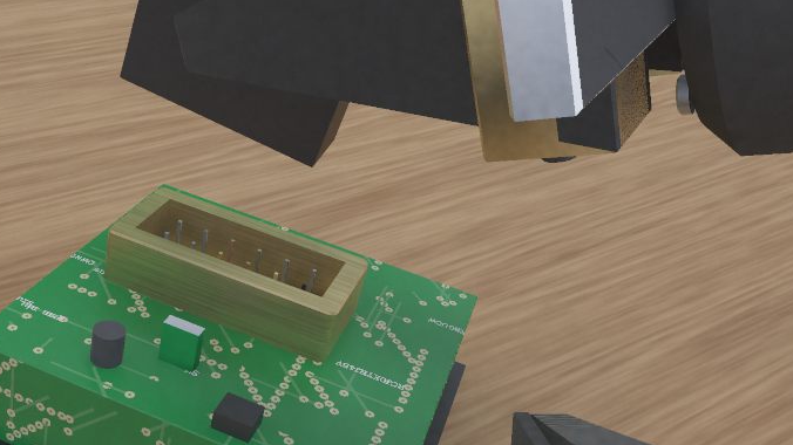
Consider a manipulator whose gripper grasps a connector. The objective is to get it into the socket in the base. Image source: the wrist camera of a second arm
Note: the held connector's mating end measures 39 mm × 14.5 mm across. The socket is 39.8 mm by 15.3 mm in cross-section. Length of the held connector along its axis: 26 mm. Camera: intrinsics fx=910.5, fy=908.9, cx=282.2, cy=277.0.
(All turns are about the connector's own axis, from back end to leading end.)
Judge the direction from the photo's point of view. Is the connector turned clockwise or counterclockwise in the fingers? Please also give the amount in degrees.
Counterclockwise, 12°
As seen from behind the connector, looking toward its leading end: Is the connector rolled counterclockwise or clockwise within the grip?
Counterclockwise
